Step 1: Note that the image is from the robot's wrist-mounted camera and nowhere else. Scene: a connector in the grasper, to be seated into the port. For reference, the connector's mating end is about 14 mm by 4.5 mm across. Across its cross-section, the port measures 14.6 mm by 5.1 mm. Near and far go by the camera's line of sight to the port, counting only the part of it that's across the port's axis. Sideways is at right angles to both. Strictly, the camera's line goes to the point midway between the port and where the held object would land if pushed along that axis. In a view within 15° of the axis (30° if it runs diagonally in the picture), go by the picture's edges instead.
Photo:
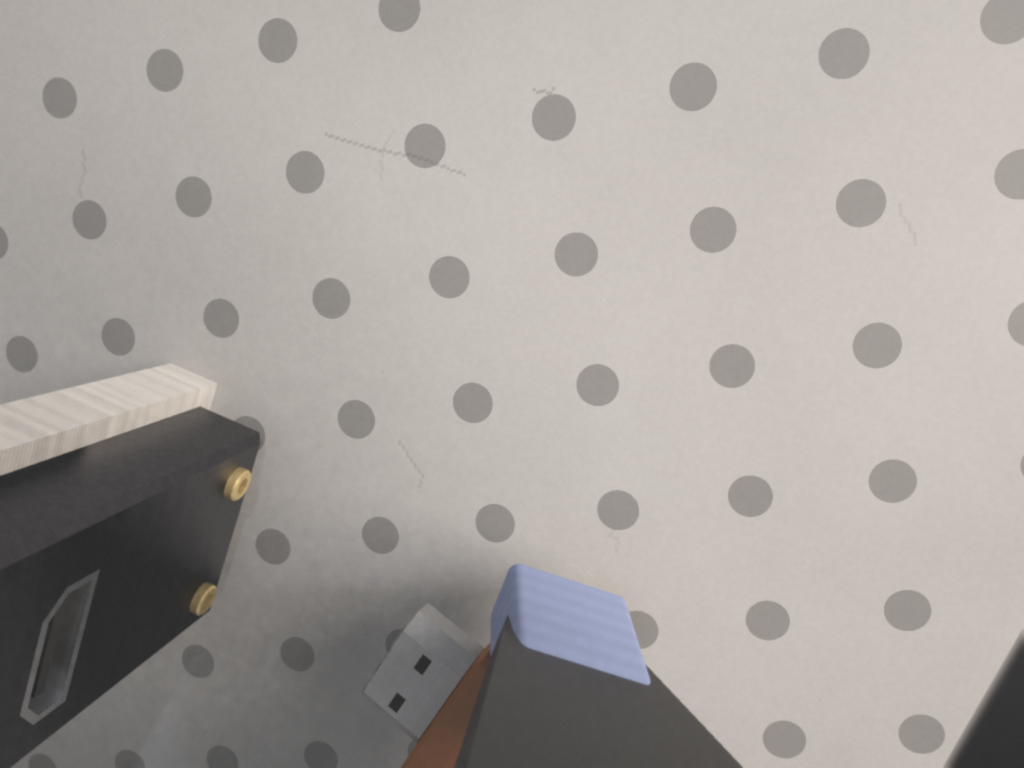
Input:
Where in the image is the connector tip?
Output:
(390,652)
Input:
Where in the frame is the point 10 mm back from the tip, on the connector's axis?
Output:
(455,706)
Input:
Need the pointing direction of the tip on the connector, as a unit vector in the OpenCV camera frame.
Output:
[-0.80, -0.57, 0.20]
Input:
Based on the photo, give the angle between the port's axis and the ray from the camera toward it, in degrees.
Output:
64°
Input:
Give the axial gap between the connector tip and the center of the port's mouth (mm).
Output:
28.5 mm
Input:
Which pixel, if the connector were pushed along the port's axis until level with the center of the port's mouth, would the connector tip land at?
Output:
(183,555)
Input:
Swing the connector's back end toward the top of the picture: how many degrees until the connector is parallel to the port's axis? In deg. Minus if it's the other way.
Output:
14
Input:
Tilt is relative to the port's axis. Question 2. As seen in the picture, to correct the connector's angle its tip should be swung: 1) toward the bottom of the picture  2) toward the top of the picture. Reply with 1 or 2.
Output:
1
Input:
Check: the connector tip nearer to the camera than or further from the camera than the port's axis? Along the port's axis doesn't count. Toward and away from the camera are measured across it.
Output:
further
